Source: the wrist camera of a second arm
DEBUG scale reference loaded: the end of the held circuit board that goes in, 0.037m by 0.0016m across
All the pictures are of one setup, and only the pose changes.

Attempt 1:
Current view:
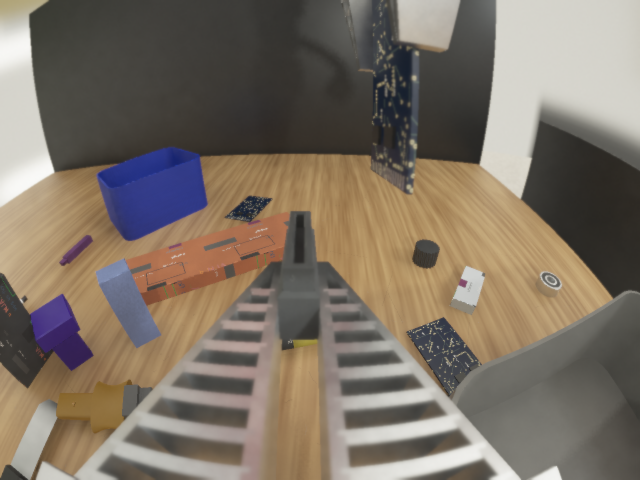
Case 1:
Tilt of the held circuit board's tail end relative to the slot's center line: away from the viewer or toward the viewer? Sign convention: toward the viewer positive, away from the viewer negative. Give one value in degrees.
-1
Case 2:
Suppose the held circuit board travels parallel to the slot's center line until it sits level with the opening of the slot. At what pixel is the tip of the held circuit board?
x=382, y=231

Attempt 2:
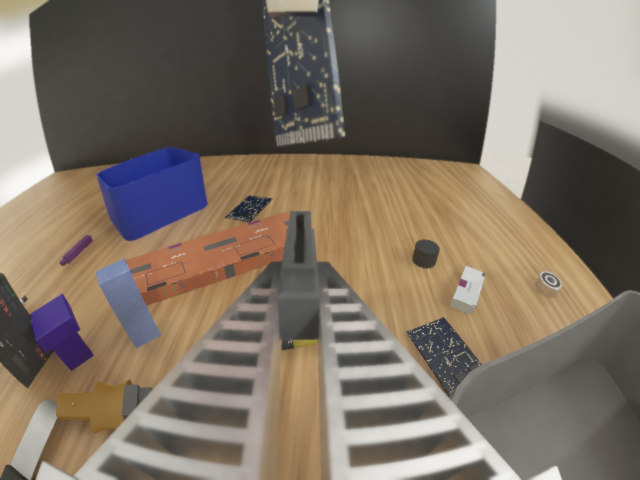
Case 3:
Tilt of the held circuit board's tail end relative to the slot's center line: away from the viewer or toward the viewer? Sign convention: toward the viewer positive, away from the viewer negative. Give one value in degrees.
-6
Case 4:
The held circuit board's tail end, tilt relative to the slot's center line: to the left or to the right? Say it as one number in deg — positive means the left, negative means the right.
6
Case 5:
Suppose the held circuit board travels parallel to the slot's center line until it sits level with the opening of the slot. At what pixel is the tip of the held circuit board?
x=304, y=229

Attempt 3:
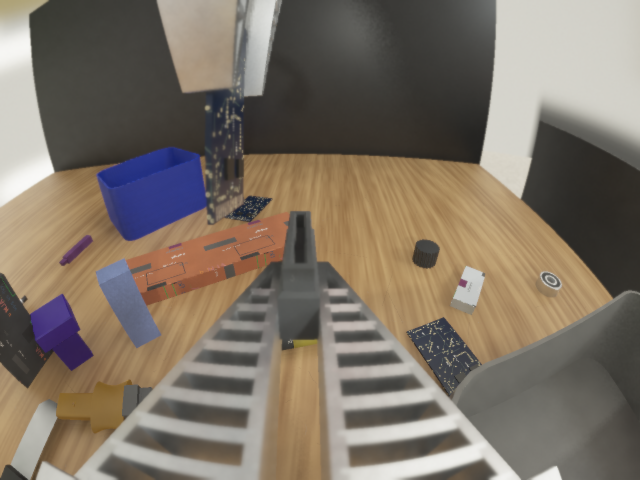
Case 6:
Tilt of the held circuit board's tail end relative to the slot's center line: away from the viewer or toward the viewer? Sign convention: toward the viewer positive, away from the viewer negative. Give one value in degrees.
-9
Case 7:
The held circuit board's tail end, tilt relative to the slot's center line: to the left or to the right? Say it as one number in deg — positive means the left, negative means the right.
-2
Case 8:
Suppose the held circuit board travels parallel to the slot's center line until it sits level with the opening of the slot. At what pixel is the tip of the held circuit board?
x=231, y=234

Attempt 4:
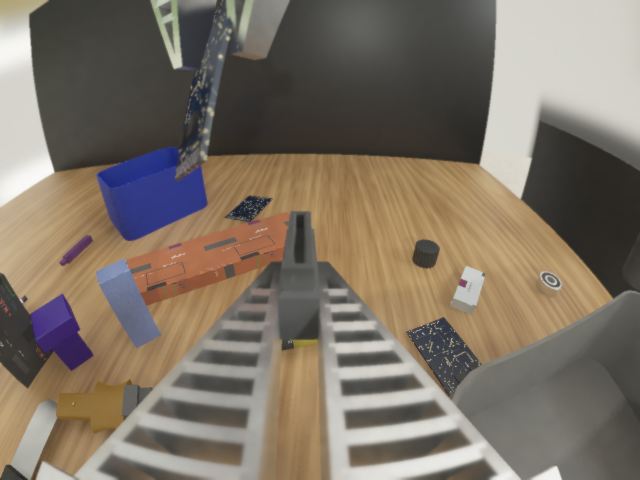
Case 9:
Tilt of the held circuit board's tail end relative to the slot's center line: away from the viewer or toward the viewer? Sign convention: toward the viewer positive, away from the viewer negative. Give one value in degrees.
-21
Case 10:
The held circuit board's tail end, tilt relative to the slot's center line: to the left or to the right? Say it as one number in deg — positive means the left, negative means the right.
-9
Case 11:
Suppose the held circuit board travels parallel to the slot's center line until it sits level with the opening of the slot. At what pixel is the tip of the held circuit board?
x=195, y=239
